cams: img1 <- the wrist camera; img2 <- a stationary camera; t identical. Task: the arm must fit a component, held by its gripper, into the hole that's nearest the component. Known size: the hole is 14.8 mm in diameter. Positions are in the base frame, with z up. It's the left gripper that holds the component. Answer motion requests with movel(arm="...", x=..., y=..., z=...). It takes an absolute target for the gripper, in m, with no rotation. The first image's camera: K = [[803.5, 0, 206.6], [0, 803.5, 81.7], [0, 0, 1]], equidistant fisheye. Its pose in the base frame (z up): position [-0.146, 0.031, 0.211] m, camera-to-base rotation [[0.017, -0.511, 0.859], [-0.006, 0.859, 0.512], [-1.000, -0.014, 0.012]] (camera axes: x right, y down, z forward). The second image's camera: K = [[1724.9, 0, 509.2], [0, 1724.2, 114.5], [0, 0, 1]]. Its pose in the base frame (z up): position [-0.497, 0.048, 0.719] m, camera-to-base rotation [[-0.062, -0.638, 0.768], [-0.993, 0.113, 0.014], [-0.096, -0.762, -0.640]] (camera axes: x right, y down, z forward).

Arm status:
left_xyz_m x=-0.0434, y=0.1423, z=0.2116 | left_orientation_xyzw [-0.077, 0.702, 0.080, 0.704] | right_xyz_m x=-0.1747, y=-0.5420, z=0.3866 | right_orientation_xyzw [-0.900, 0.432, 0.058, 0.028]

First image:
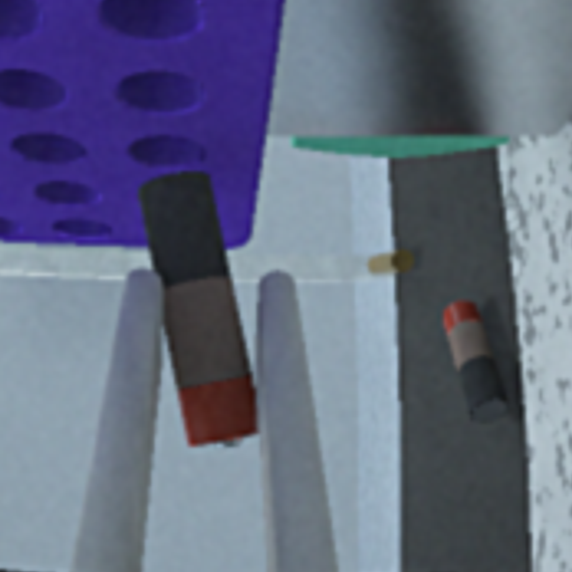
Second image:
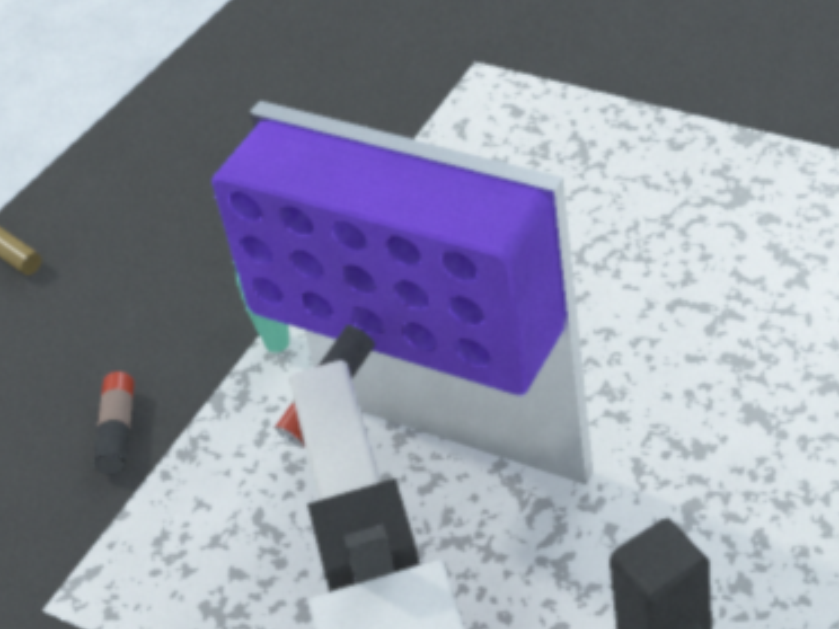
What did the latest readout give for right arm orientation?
[-0.900, 0.432, 0.058, 0.028]
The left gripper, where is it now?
x=-0.0434, y=0.1423, z=0.2116
